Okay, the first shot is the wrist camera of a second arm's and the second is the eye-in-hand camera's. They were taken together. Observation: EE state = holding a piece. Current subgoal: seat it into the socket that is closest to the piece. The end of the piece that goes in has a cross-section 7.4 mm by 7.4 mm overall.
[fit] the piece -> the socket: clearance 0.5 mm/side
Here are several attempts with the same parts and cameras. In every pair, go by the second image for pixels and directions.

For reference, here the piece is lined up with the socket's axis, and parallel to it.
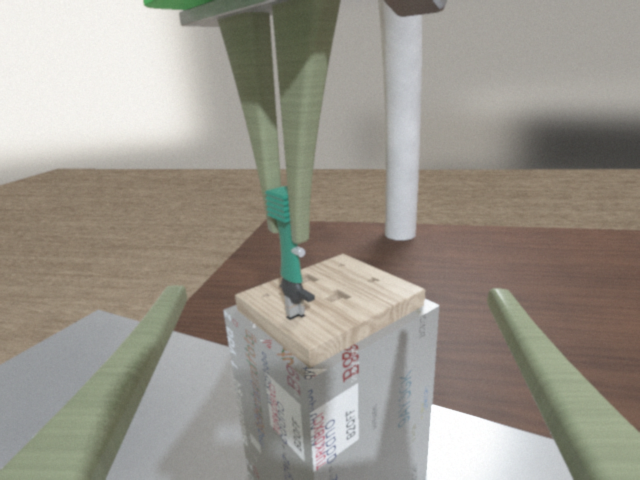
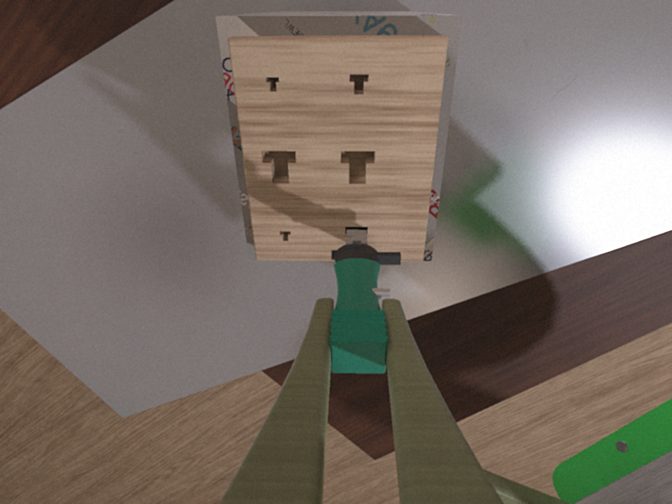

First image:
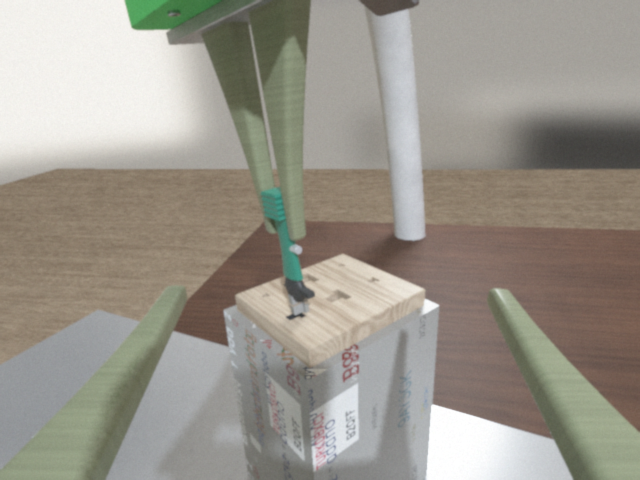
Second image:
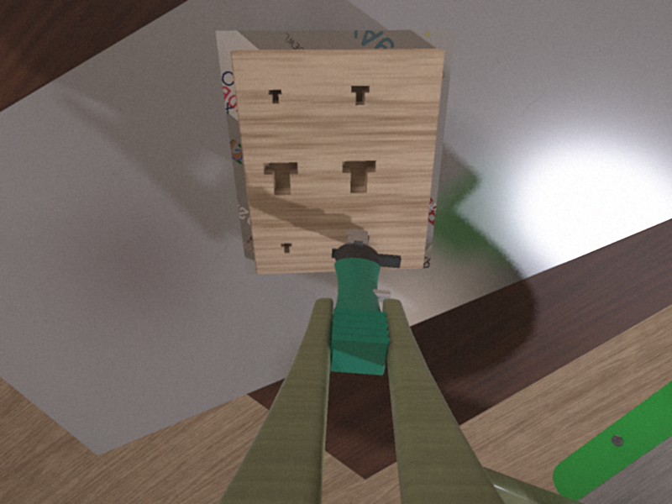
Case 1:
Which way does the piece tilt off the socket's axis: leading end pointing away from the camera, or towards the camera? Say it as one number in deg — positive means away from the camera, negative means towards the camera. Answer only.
-2

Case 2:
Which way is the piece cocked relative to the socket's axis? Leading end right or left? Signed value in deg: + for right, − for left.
5

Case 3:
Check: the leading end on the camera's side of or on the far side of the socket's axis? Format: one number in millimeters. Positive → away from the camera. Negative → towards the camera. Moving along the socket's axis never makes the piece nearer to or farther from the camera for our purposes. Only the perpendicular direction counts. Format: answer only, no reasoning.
-4
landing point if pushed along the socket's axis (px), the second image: [356, 237]
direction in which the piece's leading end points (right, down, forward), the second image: [0.02, -0.51, 0.86]

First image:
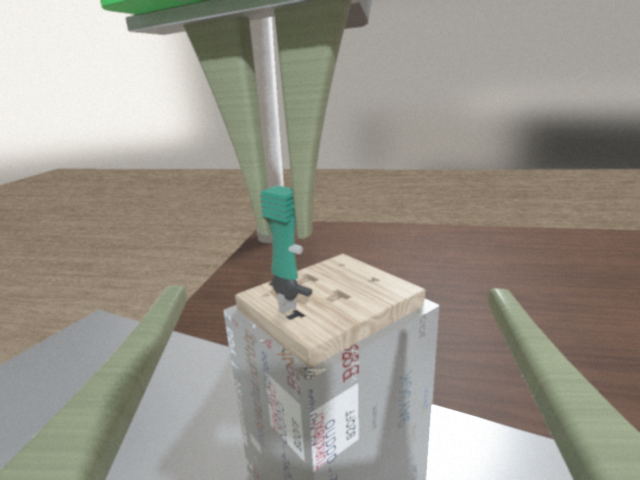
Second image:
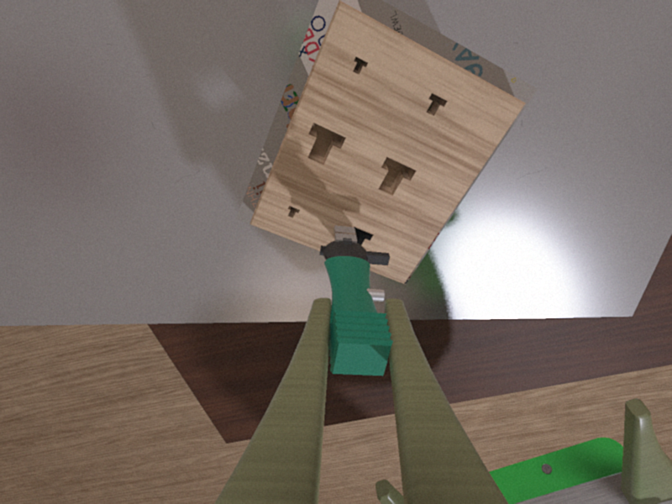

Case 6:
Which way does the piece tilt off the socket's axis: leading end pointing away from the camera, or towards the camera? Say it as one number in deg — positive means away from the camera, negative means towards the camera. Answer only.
-2

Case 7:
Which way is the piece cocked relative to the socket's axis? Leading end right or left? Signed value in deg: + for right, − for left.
-3

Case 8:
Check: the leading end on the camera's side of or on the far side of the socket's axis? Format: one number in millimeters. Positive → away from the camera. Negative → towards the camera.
-3
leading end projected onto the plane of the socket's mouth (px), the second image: [342, 233]
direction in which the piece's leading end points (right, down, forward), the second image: [-0.07, -0.54, 0.84]

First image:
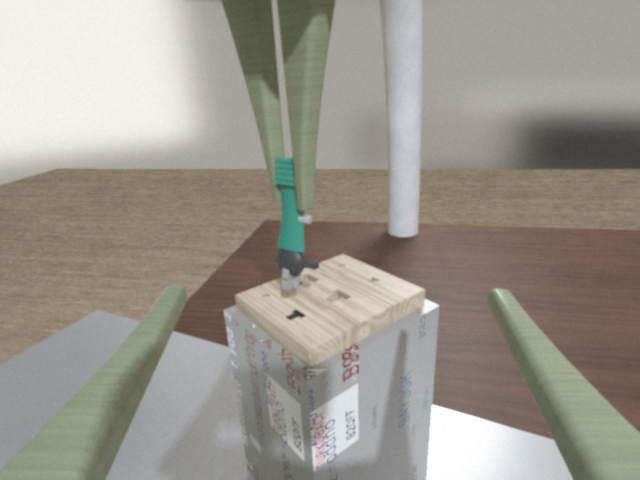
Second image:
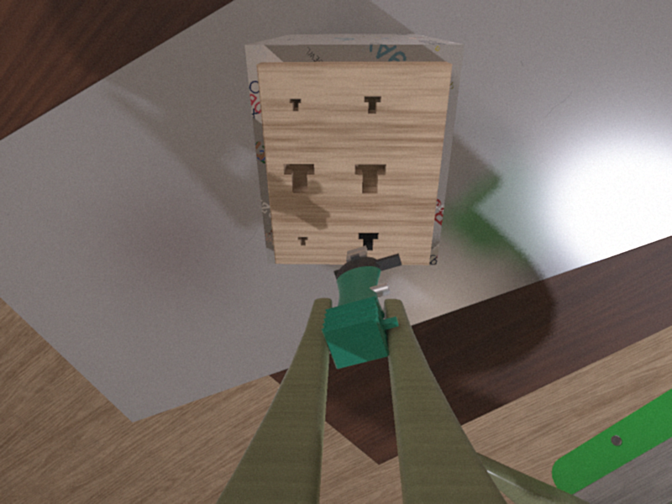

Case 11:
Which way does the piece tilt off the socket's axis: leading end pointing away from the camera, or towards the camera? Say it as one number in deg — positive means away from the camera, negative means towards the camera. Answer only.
9

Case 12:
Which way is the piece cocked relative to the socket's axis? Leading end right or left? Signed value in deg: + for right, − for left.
1

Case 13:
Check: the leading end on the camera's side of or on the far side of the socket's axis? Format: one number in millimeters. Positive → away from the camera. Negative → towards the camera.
-1
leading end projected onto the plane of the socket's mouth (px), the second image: [358, 240]
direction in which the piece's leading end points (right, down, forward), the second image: [0.05, -0.34, 0.94]
